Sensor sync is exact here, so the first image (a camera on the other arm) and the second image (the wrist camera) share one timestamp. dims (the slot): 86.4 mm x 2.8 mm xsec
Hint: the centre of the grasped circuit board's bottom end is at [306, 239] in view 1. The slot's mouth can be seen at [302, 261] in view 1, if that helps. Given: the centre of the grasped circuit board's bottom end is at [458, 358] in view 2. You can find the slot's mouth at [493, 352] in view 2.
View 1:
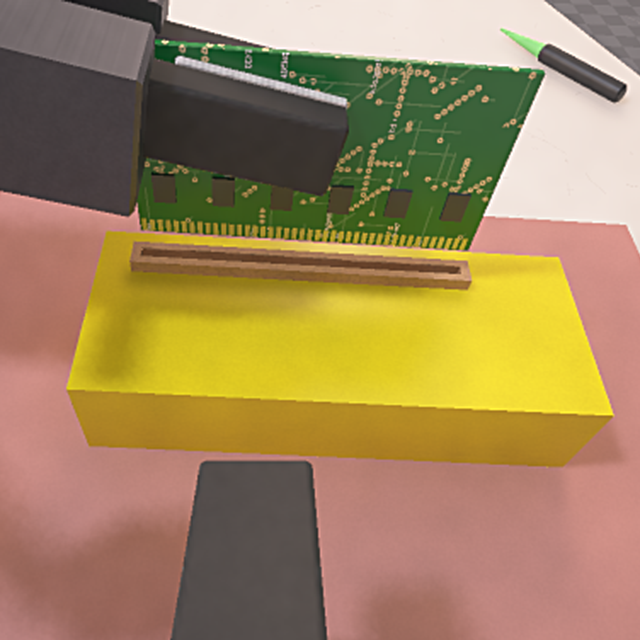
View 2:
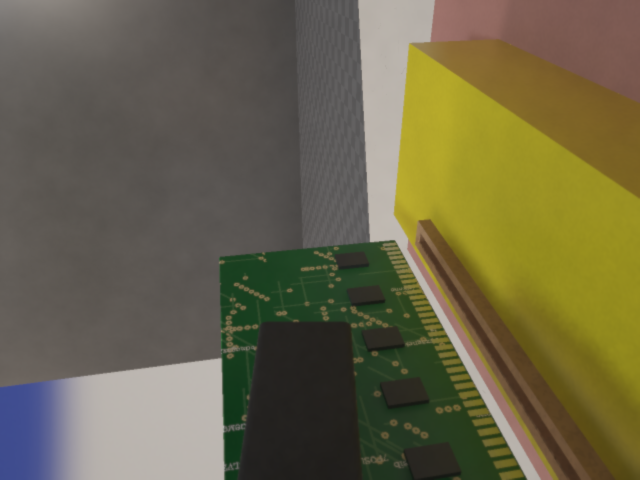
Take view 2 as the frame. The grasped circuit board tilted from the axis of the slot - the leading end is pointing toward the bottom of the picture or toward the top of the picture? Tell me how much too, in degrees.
0.2° down

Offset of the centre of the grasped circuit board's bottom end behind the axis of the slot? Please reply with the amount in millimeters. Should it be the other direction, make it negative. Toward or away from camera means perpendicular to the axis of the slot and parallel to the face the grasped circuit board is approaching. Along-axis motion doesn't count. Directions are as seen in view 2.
0.6

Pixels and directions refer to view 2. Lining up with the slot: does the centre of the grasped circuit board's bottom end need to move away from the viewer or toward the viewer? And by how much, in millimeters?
0.6 mm toward

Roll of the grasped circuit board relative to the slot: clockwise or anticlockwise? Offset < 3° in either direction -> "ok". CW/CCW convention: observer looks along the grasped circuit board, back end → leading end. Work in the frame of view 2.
ok

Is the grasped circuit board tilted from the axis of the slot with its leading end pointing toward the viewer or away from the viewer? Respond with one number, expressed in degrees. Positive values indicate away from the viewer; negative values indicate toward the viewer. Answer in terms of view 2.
-0.1
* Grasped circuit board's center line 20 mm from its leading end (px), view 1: [315, 172]
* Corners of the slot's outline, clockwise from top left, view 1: [145, 248], [456, 266], [458, 273], [143, 255]
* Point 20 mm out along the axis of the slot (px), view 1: [311, 198]
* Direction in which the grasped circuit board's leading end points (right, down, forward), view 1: [-0.06, 0.55, 0.84]
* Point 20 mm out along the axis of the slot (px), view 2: [396, 366]
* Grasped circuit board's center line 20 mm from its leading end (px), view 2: [360, 371]
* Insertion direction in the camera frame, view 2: [0.98, -0.10, 0.15]
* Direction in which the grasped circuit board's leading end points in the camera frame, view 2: [0.98, -0.09, 0.15]
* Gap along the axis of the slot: 7.0 mm
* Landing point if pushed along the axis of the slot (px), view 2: [492, 353]
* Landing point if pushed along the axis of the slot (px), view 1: [303, 259]
